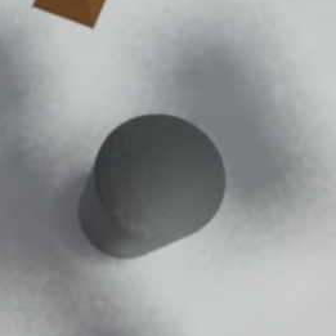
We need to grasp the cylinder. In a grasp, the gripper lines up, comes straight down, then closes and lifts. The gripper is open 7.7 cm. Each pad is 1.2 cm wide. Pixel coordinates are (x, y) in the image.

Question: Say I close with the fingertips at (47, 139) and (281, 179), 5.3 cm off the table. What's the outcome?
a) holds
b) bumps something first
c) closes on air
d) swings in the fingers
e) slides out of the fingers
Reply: a
